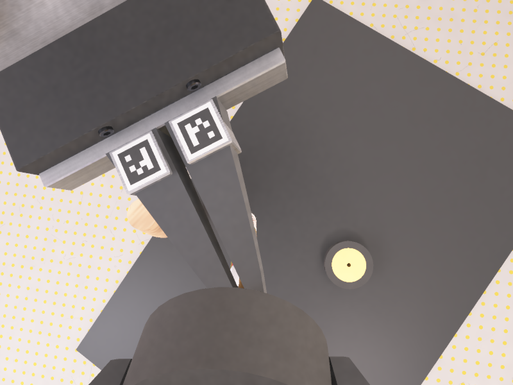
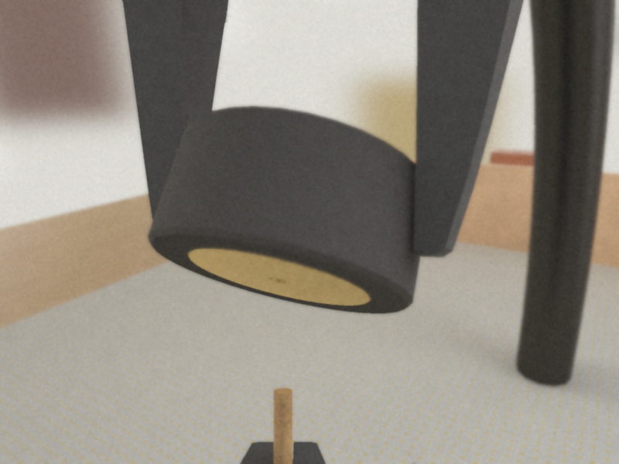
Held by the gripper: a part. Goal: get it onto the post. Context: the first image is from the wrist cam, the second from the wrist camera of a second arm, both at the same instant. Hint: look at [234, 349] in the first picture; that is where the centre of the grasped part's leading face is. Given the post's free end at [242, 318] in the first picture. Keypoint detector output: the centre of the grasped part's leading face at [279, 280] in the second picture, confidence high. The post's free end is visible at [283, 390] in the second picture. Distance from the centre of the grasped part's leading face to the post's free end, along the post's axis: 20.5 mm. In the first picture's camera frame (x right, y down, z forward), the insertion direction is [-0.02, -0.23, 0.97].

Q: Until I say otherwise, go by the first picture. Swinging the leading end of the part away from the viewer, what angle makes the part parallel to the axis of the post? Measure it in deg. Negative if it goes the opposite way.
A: 21
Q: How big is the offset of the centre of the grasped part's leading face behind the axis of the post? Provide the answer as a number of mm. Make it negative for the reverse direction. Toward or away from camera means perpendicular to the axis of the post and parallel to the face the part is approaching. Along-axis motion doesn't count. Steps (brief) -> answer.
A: The first picture: leading end at [234, 349], post at [242, 318]
The second picture: leading end at [279, 280], post at [283, 390]
Let g be the gap along the axis, d the offset away from the first picture's camera, and s the offset to the right in the first picture
s ≈ -1.5 mm
In the first picture it looks 7.5 mm out along the axis: 0.51 g + 0.86 d + 0.01 s = 7.5
In the second picture it looks 18.3 mm out along the axis: 0.95 g + 0.26 d + 0.17 s = 18.3
Solving: g = 20.5 mm, d = -3.4 mm
Answer: -3.4
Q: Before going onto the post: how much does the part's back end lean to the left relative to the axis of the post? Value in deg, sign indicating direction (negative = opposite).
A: 3
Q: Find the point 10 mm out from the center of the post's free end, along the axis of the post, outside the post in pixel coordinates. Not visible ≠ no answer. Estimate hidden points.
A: [241, 337]
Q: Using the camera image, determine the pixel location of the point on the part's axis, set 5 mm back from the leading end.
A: [232, 367]
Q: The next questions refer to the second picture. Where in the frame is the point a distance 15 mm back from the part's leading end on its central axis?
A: [298, 203]
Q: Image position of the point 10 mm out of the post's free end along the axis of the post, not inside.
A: [283, 336]
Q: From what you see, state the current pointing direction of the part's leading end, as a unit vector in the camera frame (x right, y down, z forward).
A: [-0.22, 0.93, -0.28]
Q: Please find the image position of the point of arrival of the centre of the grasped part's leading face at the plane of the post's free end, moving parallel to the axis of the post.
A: [279, 397]
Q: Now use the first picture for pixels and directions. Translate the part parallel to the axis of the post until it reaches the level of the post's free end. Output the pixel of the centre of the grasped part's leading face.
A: [237, 307]
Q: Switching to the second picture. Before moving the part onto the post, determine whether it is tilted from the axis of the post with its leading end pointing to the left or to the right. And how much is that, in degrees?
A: Left, 14°
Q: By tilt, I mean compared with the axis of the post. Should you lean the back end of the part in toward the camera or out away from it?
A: toward
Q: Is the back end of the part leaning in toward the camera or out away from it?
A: away
